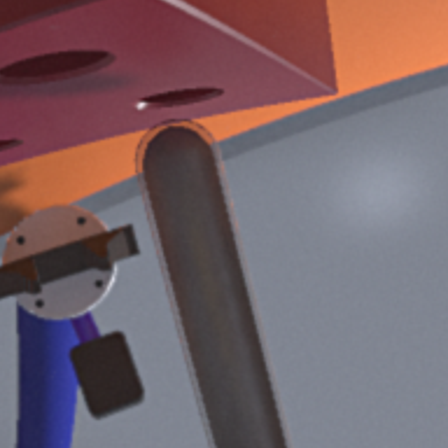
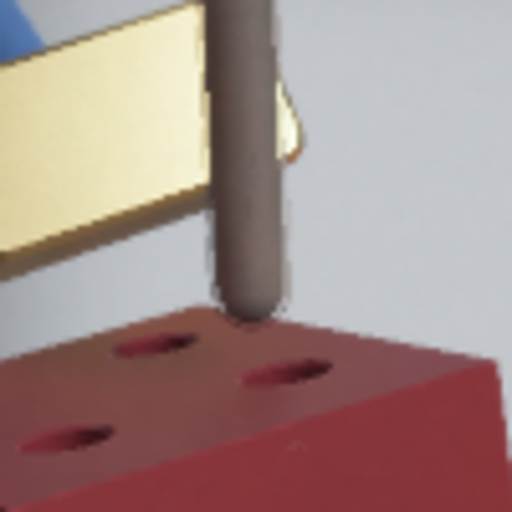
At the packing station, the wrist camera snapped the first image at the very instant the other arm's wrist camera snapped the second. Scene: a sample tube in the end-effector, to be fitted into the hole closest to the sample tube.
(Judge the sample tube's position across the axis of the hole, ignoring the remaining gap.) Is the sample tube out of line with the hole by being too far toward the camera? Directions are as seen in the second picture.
No

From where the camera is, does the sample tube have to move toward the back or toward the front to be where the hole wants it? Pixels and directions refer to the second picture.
front

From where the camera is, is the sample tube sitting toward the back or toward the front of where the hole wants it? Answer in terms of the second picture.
back

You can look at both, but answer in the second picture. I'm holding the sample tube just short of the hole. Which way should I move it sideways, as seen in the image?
Right.

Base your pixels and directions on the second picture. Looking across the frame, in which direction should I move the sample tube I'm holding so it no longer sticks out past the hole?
To the right.

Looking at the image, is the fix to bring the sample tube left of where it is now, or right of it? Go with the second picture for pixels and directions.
The fix is to bring it right.

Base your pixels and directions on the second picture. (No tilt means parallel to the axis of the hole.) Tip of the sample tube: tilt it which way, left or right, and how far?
6° to the right

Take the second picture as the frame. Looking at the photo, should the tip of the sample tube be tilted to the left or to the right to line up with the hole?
To the right.
